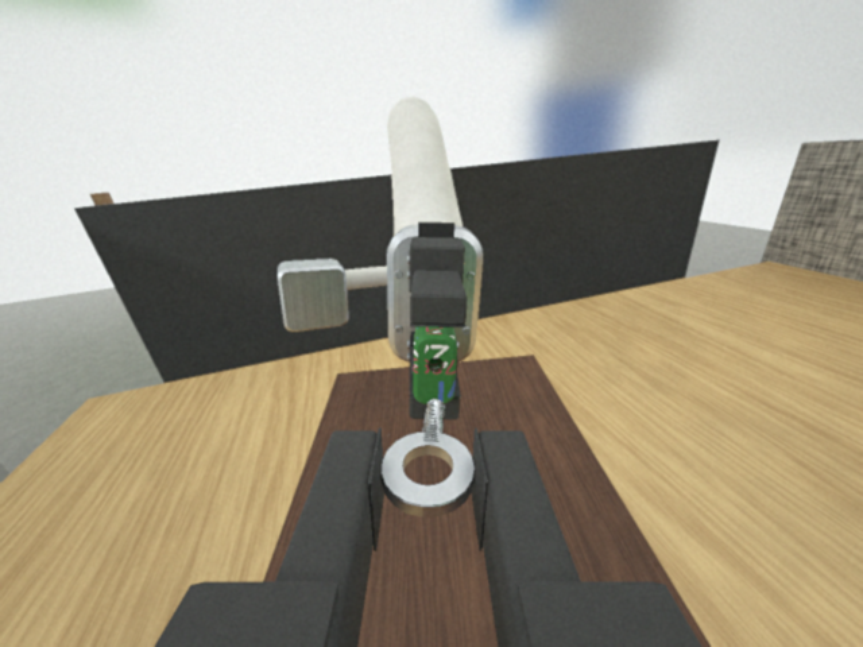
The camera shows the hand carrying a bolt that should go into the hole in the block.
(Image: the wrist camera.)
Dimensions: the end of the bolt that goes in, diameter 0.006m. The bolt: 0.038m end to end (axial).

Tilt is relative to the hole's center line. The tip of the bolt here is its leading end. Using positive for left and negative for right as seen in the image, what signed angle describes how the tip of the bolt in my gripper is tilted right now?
-6°

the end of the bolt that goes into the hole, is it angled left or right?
right

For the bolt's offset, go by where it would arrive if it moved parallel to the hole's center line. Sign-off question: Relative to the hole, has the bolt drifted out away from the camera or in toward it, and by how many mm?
Out away from the camera, 5 mm

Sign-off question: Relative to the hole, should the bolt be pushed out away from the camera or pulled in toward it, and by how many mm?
In toward the camera, 5 mm

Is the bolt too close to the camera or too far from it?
Too far
